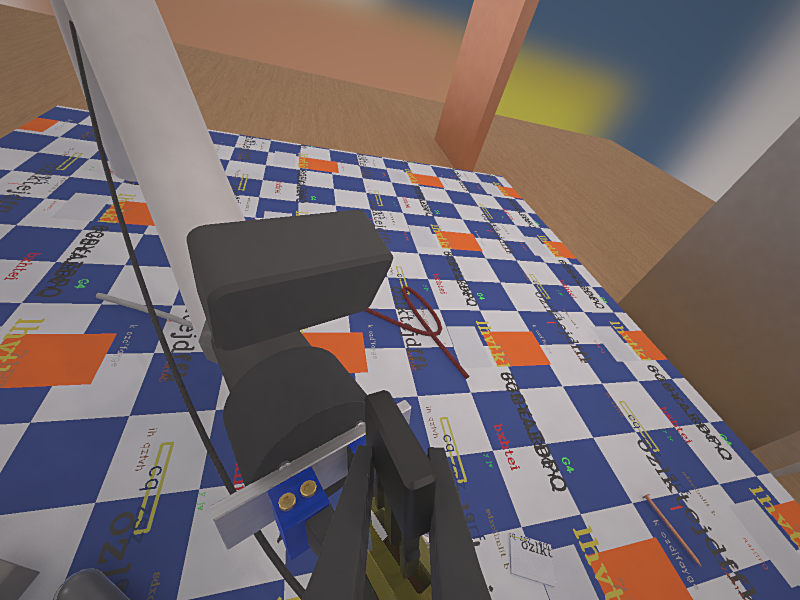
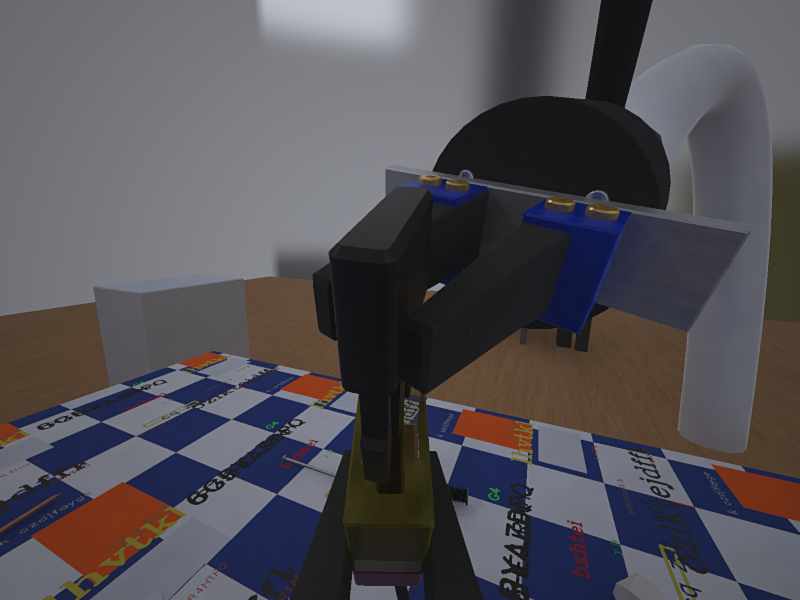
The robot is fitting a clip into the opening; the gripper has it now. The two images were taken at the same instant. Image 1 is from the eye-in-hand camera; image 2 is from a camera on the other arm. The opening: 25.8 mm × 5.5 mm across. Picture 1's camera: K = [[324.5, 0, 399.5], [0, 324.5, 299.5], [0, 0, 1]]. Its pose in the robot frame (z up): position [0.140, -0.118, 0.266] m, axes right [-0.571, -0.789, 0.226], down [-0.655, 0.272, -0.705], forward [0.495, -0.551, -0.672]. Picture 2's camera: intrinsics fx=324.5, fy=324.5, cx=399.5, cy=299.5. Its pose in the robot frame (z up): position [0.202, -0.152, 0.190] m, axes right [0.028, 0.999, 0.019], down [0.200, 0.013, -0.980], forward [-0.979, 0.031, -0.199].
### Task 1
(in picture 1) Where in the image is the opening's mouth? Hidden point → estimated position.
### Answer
(398, 546)
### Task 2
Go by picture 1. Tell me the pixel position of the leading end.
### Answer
(394, 534)
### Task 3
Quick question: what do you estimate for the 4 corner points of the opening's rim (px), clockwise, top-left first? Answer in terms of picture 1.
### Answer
(367, 517), (381, 507), (434, 580), (419, 596)
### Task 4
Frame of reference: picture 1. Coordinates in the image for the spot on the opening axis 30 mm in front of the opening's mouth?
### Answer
(393, 475)
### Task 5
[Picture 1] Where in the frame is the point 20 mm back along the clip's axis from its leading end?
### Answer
(395, 493)
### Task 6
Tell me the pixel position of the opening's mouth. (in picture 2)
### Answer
(391, 428)
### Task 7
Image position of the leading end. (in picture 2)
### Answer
(390, 428)
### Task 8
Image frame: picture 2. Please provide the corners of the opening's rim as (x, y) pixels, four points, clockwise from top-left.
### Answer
(381, 379), (403, 380), (405, 493), (374, 493)
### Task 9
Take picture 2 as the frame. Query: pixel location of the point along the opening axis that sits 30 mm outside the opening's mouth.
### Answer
(393, 320)
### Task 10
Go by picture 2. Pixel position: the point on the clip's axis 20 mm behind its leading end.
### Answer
(391, 353)
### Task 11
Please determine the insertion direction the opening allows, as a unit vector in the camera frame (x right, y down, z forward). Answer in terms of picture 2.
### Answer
[-0.03, 0.80, 0.60]
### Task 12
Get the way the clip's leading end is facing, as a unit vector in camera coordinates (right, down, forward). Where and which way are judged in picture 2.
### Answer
[-0.02, 0.85, 0.53]
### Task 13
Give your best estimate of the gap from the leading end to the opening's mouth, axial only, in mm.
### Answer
3.0
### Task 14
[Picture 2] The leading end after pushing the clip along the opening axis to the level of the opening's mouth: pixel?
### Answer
(390, 436)
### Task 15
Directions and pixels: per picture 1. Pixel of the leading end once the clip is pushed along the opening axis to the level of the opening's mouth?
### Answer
(394, 540)
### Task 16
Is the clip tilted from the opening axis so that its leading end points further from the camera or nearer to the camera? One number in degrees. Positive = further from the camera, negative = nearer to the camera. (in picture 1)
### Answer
4
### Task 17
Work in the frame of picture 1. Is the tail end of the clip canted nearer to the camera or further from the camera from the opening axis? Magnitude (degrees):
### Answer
4° nearer
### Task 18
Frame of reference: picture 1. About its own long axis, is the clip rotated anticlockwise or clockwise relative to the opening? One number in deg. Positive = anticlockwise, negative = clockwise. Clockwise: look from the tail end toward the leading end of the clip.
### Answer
-13
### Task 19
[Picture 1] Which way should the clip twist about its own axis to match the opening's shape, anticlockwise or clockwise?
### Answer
Anticlockwise
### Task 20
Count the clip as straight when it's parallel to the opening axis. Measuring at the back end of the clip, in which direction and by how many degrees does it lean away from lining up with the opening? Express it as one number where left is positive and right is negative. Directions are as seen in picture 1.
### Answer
-3°
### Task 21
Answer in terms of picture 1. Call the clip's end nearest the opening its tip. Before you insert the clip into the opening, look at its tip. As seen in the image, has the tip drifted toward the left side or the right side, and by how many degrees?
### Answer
The left side, 3 degrees
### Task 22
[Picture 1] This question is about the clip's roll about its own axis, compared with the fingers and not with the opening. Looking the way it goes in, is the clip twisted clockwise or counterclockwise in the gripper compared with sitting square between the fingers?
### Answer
It's twisted counterclockwise in the gripper.
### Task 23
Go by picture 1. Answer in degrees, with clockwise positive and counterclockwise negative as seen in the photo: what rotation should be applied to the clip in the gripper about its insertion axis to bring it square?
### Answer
+25°
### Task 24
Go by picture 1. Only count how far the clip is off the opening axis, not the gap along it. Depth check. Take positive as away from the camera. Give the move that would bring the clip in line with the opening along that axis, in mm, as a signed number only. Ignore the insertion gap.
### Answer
-1.7
